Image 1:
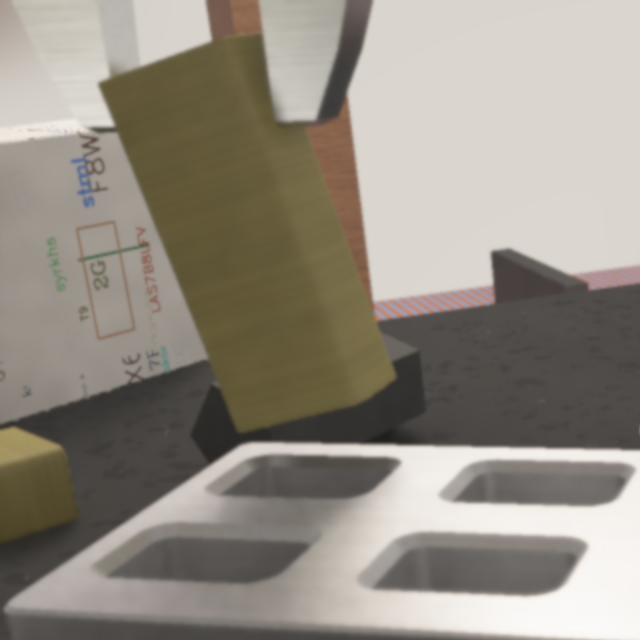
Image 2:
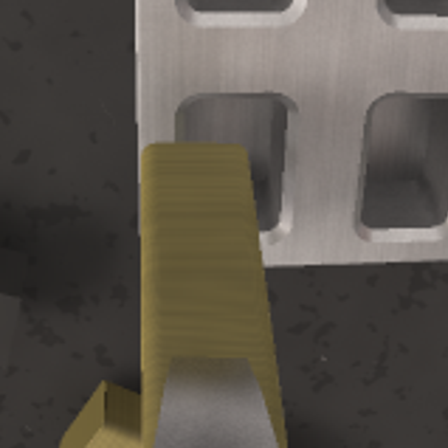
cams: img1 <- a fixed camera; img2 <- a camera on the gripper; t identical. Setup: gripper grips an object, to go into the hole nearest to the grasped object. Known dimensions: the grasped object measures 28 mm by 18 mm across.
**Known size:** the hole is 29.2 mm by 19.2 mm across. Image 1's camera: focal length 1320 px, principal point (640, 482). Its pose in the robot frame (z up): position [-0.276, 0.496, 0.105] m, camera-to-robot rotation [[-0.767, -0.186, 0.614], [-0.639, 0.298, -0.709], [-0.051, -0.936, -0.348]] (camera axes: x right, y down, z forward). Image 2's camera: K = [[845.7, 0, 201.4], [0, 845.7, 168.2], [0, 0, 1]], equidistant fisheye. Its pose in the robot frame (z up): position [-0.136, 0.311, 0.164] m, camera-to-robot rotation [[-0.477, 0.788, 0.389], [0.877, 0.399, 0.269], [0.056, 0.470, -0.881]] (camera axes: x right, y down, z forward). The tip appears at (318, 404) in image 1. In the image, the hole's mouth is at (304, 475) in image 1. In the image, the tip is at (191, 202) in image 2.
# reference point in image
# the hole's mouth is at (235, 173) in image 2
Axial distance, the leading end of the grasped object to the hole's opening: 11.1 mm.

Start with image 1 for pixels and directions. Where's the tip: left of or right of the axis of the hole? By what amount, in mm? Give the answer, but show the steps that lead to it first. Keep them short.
Tip at (318, 404), hole at (304, 475)
Gap along the axis ≈ 11.1 mm
Pushed straight in, it lands at (326, 459)
Its miss has a component of 23.4 px right
Scale that way ≈ 5.4 px/mm
Offset = 23.4 / 5.4 = 4.3 mm
=> 4.3 mm right

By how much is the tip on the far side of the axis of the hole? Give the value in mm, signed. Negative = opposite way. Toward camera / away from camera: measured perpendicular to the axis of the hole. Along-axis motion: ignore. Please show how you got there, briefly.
Image 1: tip at (318, 404), hole at (304, 475)
Image 2: tip at (191, 202), hole at (235, 173)
Let g be the gap along the axis, d the offset away from image 1's camera, and s the offset to the right in image 1
s ≈ 4.3 mm
In image 1 it looks 13.0 mm out along the axis: 0.95 g + 0.32 d = 13.0
In image 2 it looks -8.6 mm across the axis (right is positive): -0.96 d - 0.28 s = -8.6
Solving: g = 11.1 mm, d = 7.7 mm
=> 7.7

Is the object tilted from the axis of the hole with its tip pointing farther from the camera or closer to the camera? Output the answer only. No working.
closer

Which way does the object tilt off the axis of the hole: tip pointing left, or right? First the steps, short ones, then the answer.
Tip at (318, 404)
50 mm back along its center line: (218, 145)
If it were straight, that would be at (280, 134)
The difference has a component of 62.7 px left
At about 5.8 px/mm, that's 62.7 / 5.8 = 10.8 mm
Its tail end leans asin(10.8 / 50) = 12° that way, so its tip points right
=> right
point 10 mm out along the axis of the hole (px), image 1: (297, 424)
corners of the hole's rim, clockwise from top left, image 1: (207, 491), (257, 456), (397, 459), (356, 496)
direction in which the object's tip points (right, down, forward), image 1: [0.29, 0.91, 0.29]
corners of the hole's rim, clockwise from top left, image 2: (185, 103), (290, 102), (281, 237), (184, 239)
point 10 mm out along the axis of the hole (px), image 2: (240, 199)
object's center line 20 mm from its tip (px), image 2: (197, 289)
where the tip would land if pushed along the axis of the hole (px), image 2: (188, 172)

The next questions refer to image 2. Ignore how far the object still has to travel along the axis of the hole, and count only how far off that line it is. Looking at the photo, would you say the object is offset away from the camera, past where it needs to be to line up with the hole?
No

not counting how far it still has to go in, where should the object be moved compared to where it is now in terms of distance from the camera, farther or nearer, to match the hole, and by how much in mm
farther, 1.5 mm
